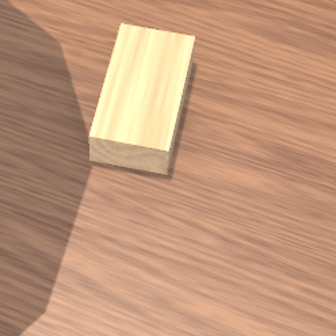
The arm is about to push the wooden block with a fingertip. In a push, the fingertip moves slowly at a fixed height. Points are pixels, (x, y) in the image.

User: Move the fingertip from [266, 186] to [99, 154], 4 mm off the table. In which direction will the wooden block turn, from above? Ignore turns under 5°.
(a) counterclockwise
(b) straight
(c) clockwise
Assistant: c
